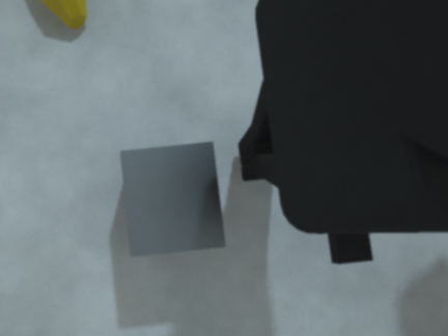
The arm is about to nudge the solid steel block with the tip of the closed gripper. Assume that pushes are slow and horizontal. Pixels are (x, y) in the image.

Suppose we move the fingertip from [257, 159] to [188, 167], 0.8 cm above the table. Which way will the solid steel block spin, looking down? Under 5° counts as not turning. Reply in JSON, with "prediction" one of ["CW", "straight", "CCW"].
{"prediction": "CCW"}
